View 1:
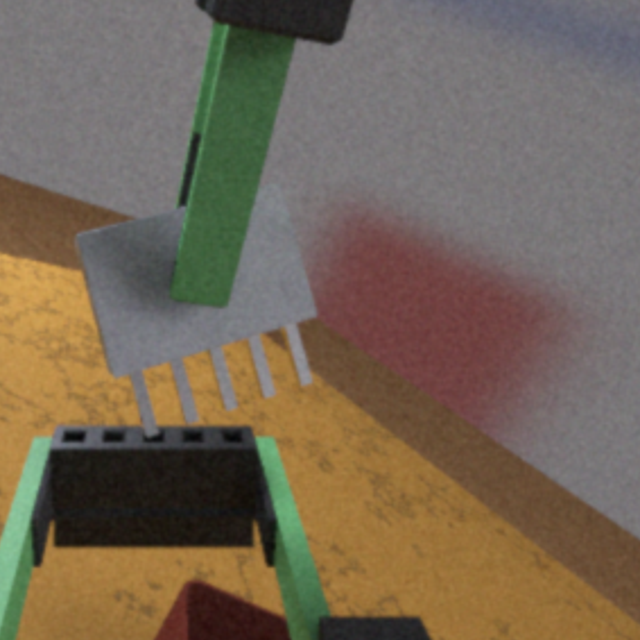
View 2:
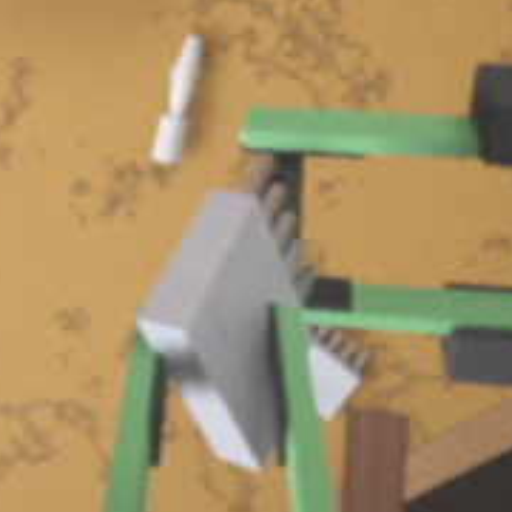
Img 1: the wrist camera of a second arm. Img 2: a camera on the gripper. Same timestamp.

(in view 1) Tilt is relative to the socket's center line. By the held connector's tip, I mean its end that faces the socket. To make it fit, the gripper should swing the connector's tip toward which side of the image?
Left
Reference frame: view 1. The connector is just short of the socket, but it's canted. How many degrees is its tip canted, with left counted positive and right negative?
-16°
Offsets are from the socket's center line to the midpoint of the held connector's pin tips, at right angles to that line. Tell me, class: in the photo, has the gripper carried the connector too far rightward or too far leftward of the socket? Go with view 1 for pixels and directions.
It has carried it too far rightward.
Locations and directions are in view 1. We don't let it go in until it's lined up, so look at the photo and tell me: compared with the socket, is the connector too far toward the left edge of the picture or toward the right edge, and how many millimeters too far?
Toward the right edge, 15 mm
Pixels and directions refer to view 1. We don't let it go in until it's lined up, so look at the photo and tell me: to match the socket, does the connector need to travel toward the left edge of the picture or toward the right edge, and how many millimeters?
Toward the left edge, 15 mm
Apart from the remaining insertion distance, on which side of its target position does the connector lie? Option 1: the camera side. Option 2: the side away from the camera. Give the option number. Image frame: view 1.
1
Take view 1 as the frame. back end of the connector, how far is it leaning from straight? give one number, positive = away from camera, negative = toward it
+15°
